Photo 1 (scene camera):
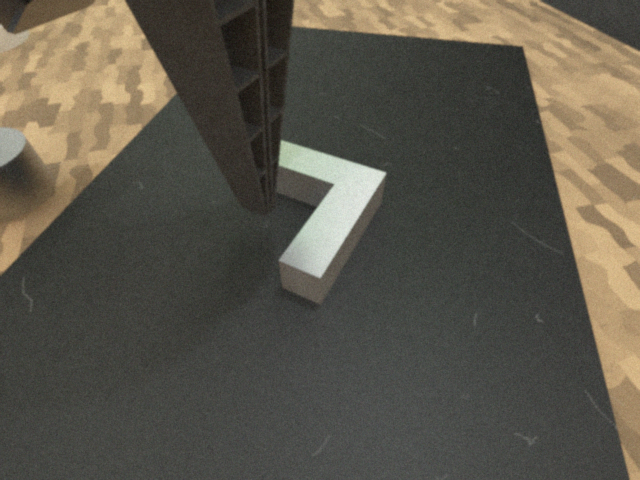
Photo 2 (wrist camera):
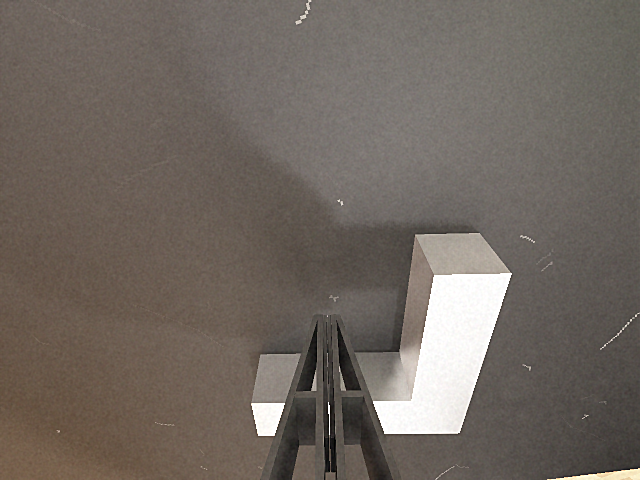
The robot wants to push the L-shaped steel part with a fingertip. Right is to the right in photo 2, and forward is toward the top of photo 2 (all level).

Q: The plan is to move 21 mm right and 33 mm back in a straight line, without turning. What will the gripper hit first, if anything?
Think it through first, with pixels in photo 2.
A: Path of the gripper's tip: [327, 332] to [380, 394]
Height above the table: 18 mm to 18 mm
After 26 mm, a finger hits the L-shaped steel part at [372, 401].
Answer: The L-shaped steel part
